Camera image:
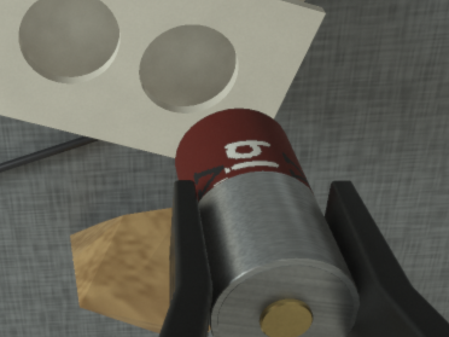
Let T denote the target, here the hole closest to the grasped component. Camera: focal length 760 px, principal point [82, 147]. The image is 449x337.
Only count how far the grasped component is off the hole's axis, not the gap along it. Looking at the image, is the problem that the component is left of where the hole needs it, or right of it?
It's right of it.
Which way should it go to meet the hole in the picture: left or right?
Left
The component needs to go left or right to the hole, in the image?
Left
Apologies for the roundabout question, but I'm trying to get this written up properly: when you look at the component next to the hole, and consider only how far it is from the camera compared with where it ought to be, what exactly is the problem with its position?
It's too far from the camera
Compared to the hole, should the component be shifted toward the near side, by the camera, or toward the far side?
Toward the near side, 3.8 mm.
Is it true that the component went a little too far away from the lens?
Yes
